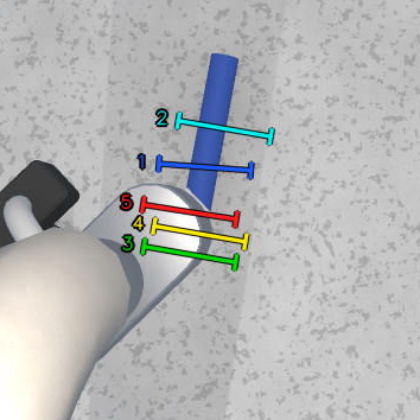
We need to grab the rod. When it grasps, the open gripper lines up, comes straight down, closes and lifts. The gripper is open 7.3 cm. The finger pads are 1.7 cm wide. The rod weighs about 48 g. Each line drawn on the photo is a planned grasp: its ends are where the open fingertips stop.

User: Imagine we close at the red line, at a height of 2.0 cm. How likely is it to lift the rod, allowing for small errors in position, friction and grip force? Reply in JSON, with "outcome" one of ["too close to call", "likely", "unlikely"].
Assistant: {"outcome": "unlikely"}
